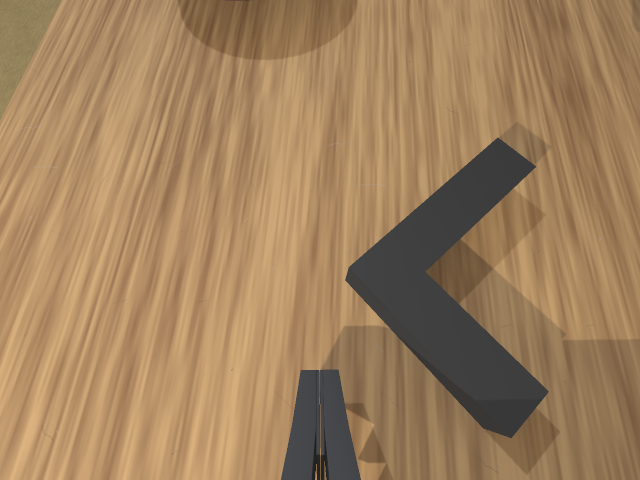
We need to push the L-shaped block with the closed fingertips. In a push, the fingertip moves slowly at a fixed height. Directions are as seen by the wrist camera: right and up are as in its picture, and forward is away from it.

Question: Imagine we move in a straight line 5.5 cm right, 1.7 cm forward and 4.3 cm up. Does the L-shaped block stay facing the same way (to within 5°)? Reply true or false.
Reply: true
